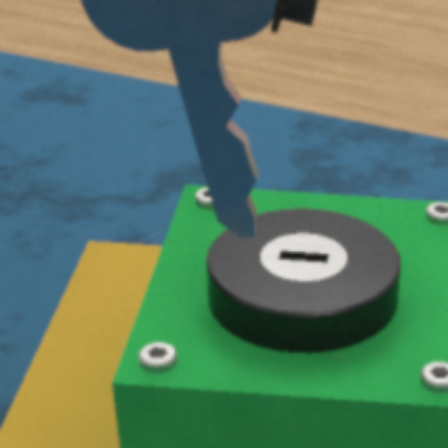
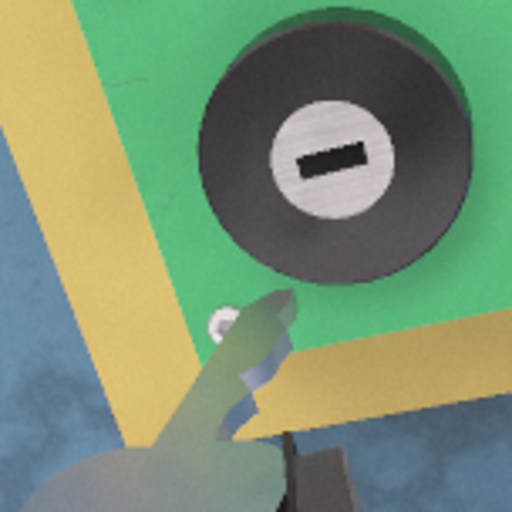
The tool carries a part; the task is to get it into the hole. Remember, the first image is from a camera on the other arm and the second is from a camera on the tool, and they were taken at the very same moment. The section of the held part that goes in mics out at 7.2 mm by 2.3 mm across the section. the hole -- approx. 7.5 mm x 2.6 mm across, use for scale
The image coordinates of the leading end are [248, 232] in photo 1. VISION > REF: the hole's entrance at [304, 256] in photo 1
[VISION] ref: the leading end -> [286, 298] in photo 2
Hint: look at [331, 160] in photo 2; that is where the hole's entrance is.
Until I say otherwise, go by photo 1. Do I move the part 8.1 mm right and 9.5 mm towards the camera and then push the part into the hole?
Not yet. That move goes the wrong way. Tilt the part's rear end 12 deg right, pivoting on its leading end. Shift the part 8.1 mm right and 9.5 mm away from the camera. Then slide it straight in.

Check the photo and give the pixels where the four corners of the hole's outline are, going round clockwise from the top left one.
[280, 250], [329, 253], [327, 263], [278, 259]

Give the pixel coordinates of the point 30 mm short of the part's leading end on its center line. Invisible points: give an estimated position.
[194, 29]

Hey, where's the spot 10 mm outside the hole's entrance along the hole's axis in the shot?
[304, 199]

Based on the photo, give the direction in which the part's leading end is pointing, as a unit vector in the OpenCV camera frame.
[0.16, 0.75, 0.64]

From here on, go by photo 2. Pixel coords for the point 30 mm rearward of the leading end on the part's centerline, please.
[181, 469]

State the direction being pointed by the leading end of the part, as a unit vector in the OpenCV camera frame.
[0.36, -0.51, 0.78]

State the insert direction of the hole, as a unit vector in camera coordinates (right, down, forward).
[0.20, -0.44, 0.88]

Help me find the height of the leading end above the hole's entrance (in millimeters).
10.2 mm

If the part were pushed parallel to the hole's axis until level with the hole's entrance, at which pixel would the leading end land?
[298, 261]

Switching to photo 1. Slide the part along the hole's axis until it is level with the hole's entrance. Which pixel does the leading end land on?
[250, 292]

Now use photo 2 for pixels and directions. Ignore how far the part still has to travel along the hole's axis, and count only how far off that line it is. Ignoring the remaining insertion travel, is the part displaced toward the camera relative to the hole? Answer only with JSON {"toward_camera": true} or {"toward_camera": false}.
{"toward_camera": false}

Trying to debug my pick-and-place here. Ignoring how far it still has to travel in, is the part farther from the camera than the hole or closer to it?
Farther

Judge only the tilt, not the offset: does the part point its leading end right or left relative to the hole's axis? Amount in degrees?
Right, 8 deg

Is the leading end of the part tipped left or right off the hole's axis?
Right
